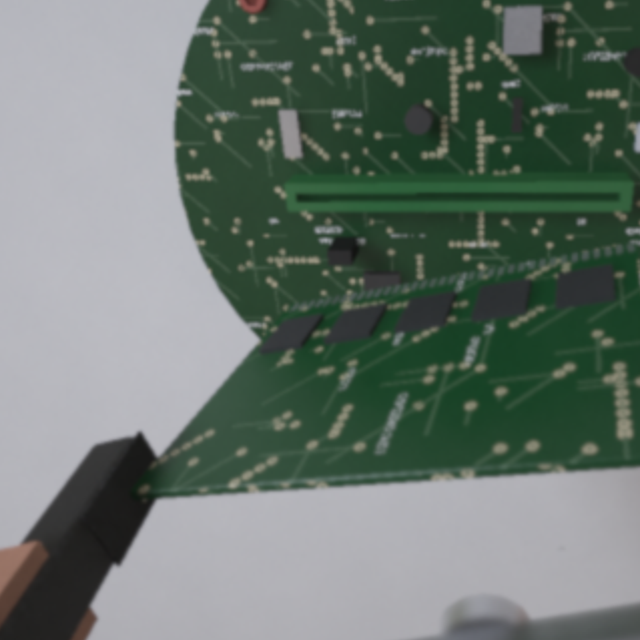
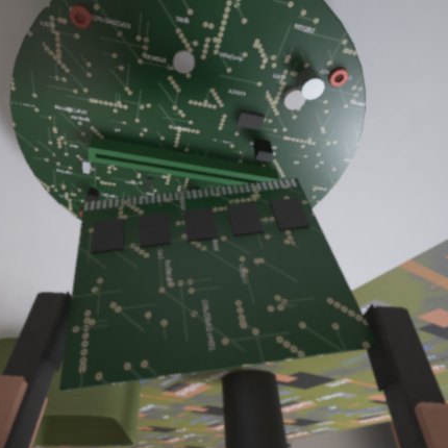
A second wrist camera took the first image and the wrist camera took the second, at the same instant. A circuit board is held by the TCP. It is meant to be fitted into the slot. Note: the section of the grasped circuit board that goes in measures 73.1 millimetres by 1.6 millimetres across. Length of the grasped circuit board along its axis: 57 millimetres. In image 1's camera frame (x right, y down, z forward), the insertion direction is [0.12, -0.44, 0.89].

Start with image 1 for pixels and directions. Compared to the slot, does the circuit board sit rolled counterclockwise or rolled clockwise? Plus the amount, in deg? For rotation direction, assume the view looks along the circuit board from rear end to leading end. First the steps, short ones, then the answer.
Across its leading end, its midline runs from (298, 306) to (628, 247)
Matched to the slot, that would run from (288, 268) to (629, 291)
So it's rolled about 15° counterclockwise
=> 15° counterclockwise
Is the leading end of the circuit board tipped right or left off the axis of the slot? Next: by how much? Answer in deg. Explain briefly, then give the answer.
Leading end at (448, 279)
50 mm back along its center line: (376, 444)
If it were straight, that would be at (419, 448)
The difference has a component of 43.5 px left
At about 7.58 px/mm, that's 43.5 / 7.58 = 5.7 mm
Its rear end leans asin(5.7 / 50) = 7° that way, so its leading end points right
=> 7° right
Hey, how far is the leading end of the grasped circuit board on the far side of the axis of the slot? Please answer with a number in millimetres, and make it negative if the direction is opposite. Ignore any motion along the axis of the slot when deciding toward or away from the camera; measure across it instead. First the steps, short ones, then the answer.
Image 1: leading end at (448, 279), slot at (453, 197)
Image 2: leading end at (192, 191), slot at (187, 170)
Let g be the gap along the axis, d the offset away from image 1's camera, and s the offset to the right in image 1
s ≈ 2.2 mm
In image 1 it looks 16.3 mm out along the axis: 0.33 g + 0.94 d - 0.02 s = 16.3
In image 2 it looks 6.9 mm out along the axis: 0.65 g - 0.7 d - 0.29 s = 6.9
Solving: g = 22.0 mm, d = 9.7 mm
=> 9.7
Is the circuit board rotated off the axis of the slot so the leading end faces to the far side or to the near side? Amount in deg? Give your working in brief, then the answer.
Leading end at (448, 279)
50 mm back along its center line: (376, 444)
If it were straight, that would be at (419, 448)
The difference has a component of 6.3 px to the far side
At about 5.84 px/mm, that's 6.3 / 5.84 = 1.1 mm
Its rear end leans asin(1.1 / 50) = 1° that way, so its leading end points to the near side
=> 1° to the near side
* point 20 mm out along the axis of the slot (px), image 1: (446, 230)
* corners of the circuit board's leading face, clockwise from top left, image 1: (297, 302), (627, 243), (629, 251), (299, 309)
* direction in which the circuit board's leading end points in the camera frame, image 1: [0.23, -0.43, 0.87]
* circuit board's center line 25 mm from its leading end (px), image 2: (202, 252)
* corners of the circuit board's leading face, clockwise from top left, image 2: (88, 201), (292, 178), (291, 181), (89, 204)
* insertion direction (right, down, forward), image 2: [0.00, -0.74, 0.67]
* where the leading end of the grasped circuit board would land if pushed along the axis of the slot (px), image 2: (191, 151)
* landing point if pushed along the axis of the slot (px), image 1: (455, 237)
